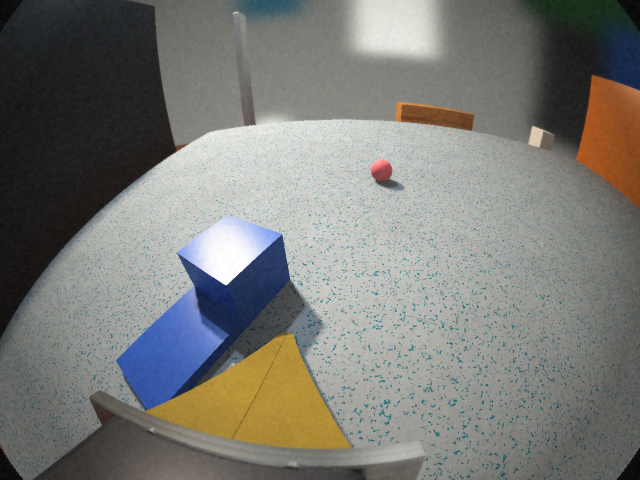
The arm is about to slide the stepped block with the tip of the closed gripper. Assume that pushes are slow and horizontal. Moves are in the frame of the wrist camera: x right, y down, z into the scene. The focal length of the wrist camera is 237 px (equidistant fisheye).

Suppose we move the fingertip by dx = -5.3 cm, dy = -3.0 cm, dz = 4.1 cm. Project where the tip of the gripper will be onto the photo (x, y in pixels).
(226, 274)

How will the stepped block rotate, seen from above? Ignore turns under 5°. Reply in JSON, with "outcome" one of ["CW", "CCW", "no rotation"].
{"outcome": "CCW"}
